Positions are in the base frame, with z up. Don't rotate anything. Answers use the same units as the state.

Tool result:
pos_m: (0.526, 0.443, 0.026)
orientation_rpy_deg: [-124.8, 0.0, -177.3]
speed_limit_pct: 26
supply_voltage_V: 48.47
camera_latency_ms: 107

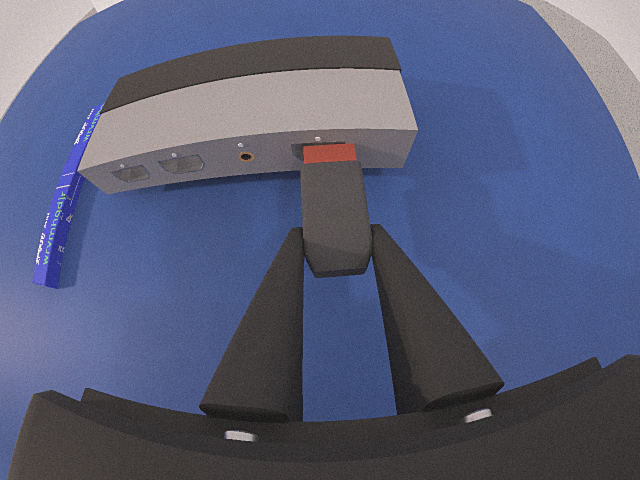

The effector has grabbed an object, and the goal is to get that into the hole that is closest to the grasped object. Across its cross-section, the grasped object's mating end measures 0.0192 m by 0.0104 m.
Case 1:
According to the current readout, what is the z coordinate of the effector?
0.026 m
